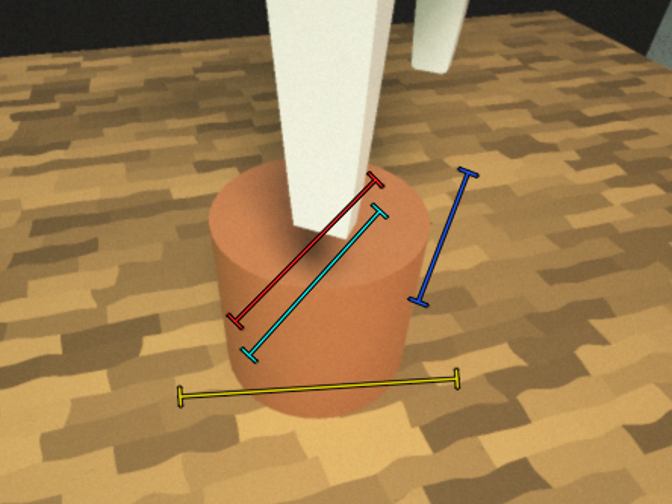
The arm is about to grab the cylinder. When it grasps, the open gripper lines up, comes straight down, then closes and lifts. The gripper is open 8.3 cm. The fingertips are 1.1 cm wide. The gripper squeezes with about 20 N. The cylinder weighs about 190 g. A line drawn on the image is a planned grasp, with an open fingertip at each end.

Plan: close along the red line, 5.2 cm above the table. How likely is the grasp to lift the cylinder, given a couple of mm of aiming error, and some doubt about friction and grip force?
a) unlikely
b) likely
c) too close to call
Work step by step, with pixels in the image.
Open fingertips: (235, 321) and (375, 179)
Way in: clear.
The fingers overlap it by 1.0 cm from their tips.
Width at the pads: 6.5 cm
Once gripped, the pads press on it head-on.
Weight: about 190 g
Center of mass: (317, 285), 0.1 cm horizontally from the middle of where it's gripped
The pads can hold that.
Answer: b
